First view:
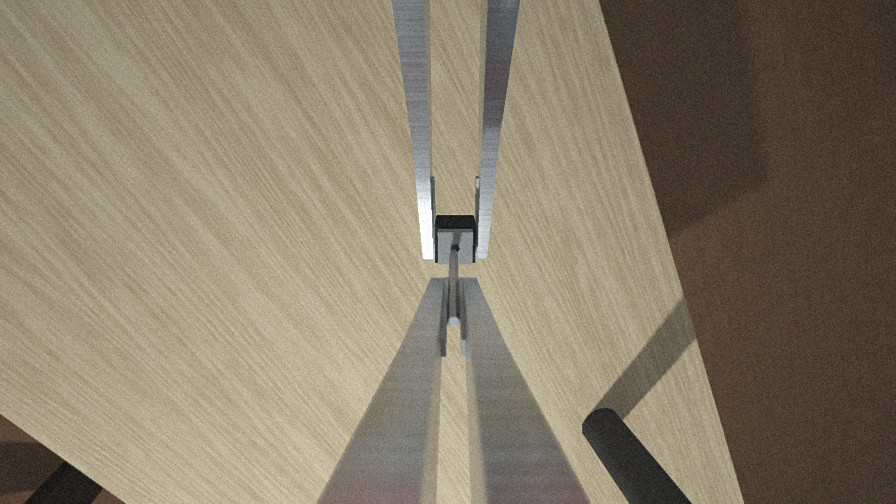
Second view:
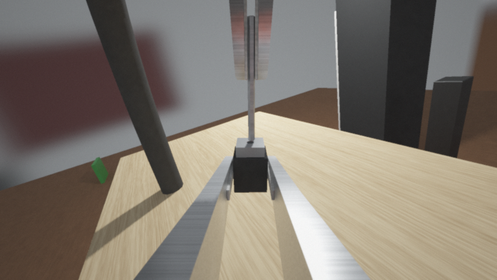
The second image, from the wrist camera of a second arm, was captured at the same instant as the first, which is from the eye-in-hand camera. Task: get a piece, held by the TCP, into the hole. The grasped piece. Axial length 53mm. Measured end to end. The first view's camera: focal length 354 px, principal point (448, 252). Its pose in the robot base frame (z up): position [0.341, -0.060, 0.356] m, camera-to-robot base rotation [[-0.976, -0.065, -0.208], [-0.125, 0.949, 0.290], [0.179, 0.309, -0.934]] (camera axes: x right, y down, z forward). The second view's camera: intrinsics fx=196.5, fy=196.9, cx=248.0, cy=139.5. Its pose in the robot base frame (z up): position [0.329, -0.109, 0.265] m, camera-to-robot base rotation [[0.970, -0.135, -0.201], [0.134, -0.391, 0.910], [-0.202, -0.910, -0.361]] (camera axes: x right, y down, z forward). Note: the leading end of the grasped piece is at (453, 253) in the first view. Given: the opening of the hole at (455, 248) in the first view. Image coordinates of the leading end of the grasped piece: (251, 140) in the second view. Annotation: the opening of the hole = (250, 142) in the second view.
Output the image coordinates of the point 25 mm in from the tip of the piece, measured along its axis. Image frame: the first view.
(453, 277)

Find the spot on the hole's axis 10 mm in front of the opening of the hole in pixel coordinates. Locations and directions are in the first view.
(455, 257)

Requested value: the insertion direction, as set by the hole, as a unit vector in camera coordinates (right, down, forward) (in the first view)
[0.01, -0.32, 0.95]

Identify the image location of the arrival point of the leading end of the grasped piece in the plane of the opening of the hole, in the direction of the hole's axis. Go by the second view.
(251, 141)

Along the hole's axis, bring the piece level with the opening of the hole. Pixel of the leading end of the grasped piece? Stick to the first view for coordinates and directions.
(453, 252)

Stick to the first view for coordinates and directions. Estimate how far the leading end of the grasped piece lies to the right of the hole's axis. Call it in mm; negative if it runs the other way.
-0.7

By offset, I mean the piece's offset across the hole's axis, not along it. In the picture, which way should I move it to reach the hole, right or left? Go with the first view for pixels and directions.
right

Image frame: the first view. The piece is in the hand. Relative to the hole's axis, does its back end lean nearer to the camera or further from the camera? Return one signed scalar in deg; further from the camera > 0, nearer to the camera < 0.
0

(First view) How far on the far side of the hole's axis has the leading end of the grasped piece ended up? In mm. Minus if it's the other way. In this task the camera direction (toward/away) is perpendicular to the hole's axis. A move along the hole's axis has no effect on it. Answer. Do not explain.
1.6

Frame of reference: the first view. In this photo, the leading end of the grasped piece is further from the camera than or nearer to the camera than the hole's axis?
further

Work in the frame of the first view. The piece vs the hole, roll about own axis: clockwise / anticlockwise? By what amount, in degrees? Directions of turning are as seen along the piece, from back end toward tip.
Hard to tell from this view: probably between 5° clockwise and 24° anticlockwise. A closer look or another angle would help.

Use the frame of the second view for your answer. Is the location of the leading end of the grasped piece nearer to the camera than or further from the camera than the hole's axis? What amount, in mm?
1.6 mm further
